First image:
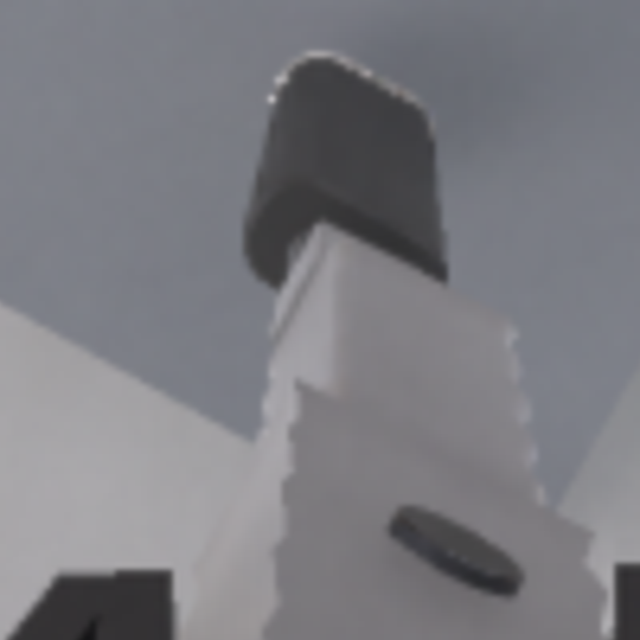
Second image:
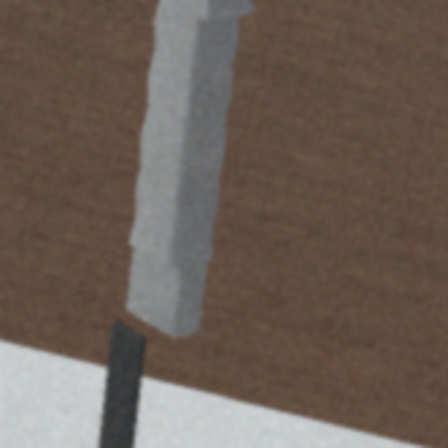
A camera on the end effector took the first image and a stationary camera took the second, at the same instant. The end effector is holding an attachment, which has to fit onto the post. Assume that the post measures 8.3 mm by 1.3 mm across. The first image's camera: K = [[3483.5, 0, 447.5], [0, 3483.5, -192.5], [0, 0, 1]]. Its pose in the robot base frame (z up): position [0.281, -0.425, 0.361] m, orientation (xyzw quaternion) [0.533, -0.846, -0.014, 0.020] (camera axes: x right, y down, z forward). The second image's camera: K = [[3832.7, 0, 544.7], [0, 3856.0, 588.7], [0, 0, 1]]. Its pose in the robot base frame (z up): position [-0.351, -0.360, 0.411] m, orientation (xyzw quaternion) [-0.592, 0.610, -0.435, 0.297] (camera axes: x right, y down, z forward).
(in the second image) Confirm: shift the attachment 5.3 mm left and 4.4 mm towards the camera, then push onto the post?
Yes. It's already straight, so go ahead.
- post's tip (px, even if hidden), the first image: (335, 408)
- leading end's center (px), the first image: (391, 309)
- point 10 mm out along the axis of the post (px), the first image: (333, 446)
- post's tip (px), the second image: (129, 328)
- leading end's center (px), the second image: (162, 321)
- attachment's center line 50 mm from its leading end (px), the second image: (195, 39)
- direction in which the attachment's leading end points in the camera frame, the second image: [-0.15, 0.88, 0.45]
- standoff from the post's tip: 0.1 mm
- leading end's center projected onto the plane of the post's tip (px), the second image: (162, 322)
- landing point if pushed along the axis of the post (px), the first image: (391, 309)
